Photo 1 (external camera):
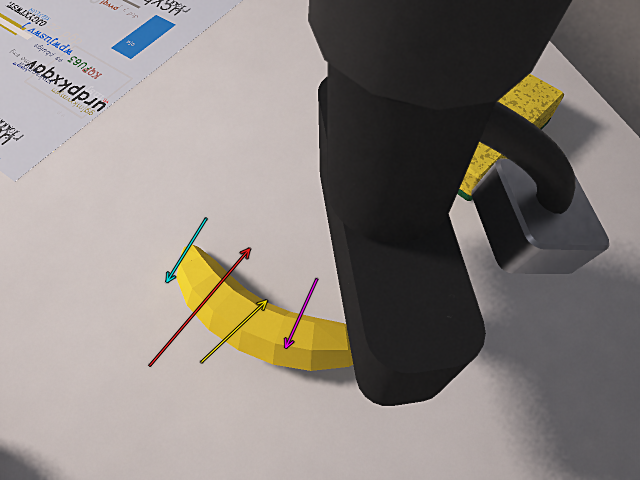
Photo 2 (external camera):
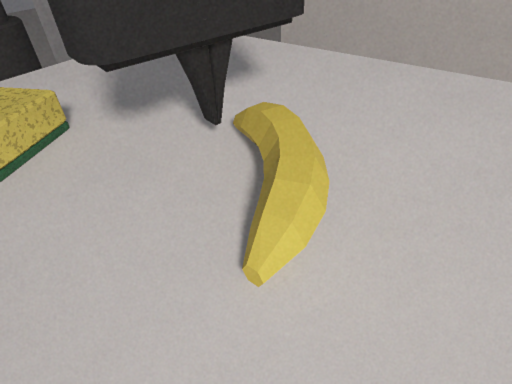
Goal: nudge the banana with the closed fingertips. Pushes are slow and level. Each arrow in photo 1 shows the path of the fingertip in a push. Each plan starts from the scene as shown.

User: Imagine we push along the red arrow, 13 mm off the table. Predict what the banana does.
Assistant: It slides, and turns clockwise by about 45° (seen from above).

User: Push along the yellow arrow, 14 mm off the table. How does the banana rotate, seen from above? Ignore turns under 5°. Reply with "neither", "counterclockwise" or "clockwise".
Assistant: clockwise

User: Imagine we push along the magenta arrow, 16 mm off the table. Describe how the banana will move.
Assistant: It slides, and turns clockwise by about 25° (seen from above).
